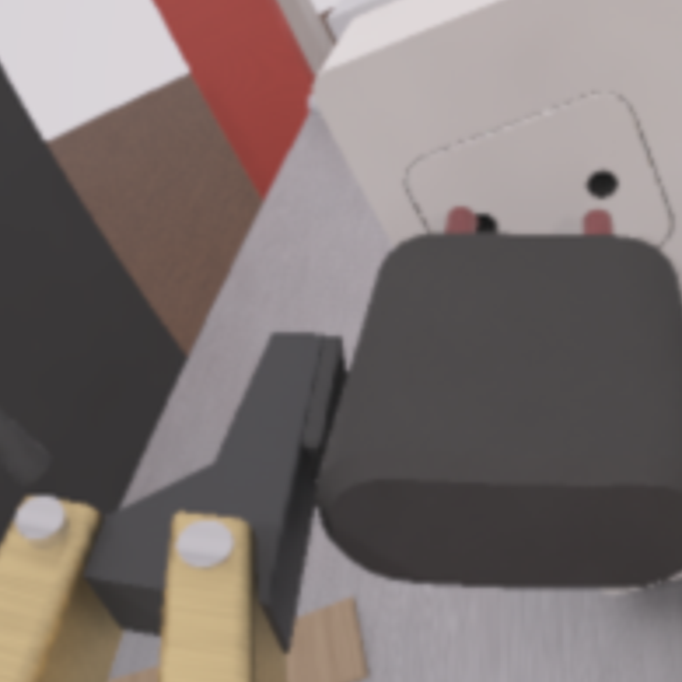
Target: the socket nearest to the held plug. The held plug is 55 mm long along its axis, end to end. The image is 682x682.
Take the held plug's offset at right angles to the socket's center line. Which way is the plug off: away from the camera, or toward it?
toward

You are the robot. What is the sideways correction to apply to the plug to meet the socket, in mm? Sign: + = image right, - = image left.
+1.8 mm

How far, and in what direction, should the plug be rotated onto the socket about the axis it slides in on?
23 degrees counterclockwise

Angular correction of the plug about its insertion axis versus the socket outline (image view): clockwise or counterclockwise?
counterclockwise
